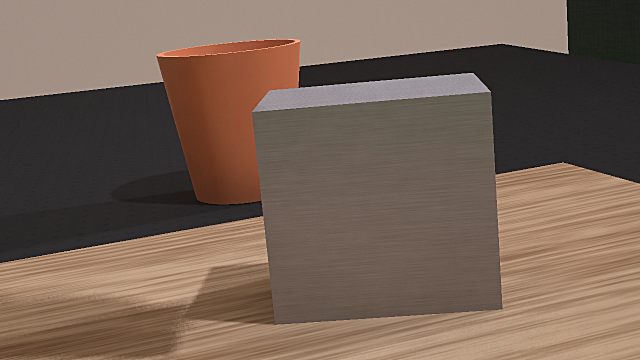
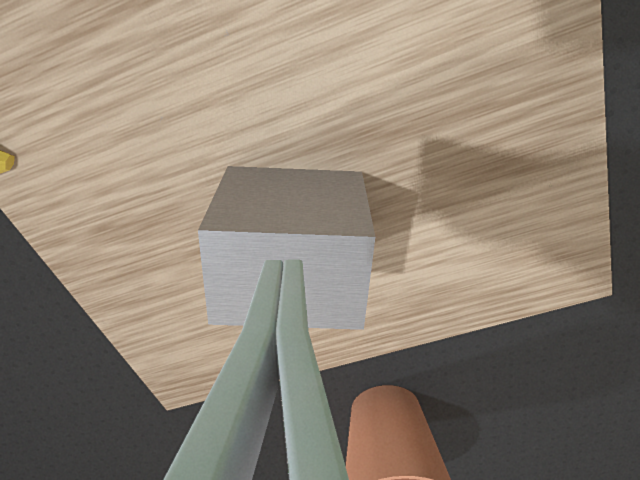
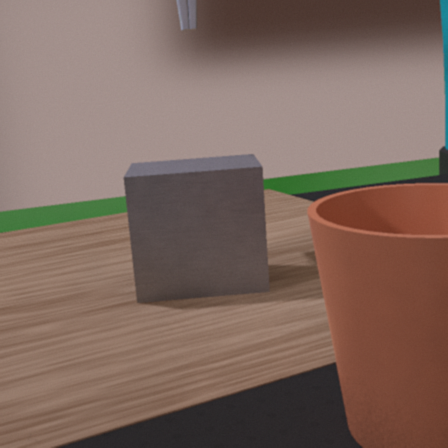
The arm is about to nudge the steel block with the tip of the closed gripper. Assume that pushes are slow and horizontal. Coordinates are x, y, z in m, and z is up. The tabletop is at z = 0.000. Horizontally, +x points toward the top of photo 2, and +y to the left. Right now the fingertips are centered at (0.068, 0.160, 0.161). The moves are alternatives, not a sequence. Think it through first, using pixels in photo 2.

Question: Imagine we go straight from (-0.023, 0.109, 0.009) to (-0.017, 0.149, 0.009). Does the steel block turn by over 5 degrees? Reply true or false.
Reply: Center of mass: (291, 242)
Path: (384, 257) to (322, 248)
Looking along the push, its line passes 0.020 m left of the center of mass.
Pushing on the left turns it clockwise.
Answer: true

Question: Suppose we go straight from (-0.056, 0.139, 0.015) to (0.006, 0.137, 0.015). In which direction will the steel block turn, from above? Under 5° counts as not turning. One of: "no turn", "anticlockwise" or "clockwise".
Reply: Center of mass: (291, 242)
Path: (336, 303) to (342, 222)
Looking along the push, its line passes 0.030 m right of the center of mass.
Pushing on the right turns it counterclockwise.
Answer: anticlockwise

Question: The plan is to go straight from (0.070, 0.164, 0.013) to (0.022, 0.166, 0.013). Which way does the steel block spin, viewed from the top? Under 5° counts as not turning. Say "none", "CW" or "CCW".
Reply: Center of mass: (291, 242)
Path: (294, 116) to (293, 197)
The line of the push goes through the center of mass.
That leaves almost no lever to turn it.
Answer: none
